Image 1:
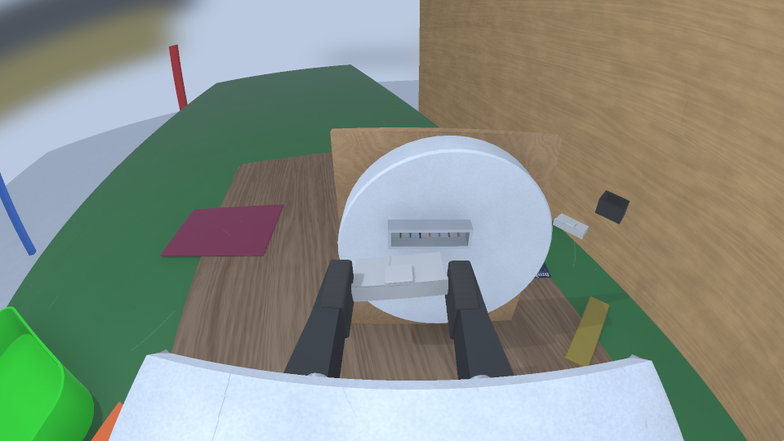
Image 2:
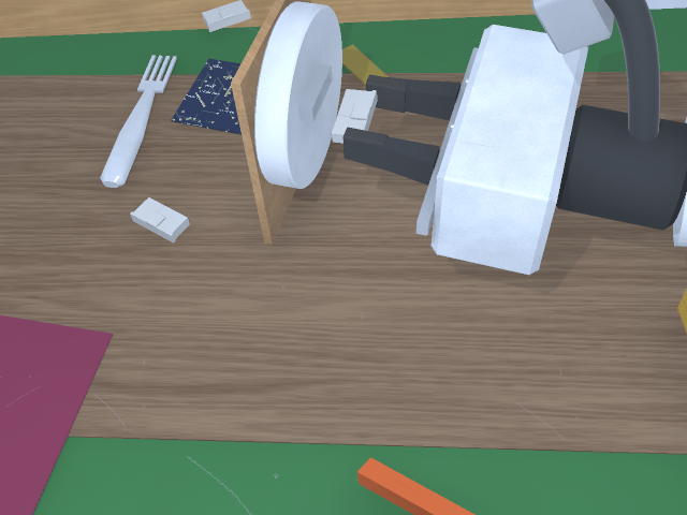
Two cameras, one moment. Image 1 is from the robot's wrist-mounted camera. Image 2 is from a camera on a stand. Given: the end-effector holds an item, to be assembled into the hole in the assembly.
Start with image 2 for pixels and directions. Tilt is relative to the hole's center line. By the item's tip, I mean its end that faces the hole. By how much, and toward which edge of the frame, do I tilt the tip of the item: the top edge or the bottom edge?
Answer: 3° toward the top edge
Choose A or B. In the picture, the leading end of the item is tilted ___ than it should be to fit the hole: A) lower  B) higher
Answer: A
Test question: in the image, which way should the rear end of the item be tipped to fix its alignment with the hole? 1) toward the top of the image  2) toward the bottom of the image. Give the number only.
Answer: 2
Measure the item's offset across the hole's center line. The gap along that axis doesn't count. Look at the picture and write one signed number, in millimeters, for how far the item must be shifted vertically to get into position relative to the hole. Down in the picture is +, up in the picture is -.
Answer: -10 mm
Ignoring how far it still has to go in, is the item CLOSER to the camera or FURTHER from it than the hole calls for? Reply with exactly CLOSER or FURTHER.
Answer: CLOSER
